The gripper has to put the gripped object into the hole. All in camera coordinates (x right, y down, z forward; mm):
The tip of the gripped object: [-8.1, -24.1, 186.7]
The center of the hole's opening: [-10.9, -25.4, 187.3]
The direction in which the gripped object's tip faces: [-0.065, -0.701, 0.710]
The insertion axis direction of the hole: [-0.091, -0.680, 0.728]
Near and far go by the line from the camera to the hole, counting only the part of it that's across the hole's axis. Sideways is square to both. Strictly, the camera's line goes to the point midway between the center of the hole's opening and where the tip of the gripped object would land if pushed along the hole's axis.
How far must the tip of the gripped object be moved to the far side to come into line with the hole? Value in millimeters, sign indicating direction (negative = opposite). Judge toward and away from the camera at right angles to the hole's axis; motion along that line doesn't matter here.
-0.6

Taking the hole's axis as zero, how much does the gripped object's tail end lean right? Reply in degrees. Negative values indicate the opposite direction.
-2

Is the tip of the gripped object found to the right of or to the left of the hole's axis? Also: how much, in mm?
2.6 mm right

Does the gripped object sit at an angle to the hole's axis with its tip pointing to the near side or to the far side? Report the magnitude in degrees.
2° to the near side
